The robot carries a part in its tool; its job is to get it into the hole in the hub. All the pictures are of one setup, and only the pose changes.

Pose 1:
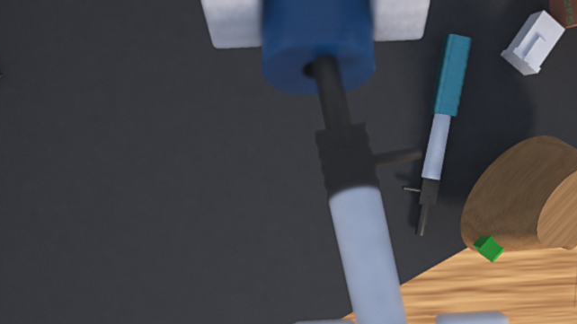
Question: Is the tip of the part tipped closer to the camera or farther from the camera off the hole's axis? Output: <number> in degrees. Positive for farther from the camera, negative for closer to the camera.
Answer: -3
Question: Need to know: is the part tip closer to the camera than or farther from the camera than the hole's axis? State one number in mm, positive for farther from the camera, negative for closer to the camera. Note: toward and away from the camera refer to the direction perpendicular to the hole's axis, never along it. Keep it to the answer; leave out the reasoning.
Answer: -2.5
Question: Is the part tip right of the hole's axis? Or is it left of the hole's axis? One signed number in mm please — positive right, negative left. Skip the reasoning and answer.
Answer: 1.3

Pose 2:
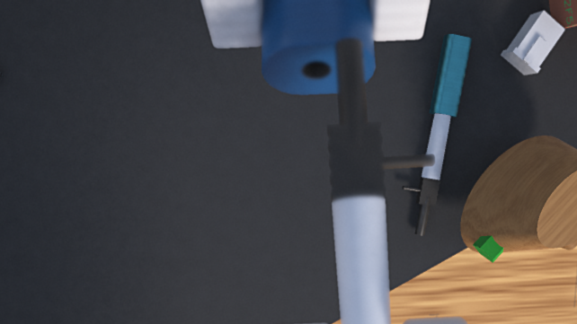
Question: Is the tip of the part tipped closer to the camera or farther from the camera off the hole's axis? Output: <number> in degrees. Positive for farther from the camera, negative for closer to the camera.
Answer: -15
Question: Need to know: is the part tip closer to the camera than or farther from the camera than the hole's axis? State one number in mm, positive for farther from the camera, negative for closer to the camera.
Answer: -8.1
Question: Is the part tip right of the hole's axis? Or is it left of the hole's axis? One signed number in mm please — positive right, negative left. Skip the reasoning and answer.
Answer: 4.7
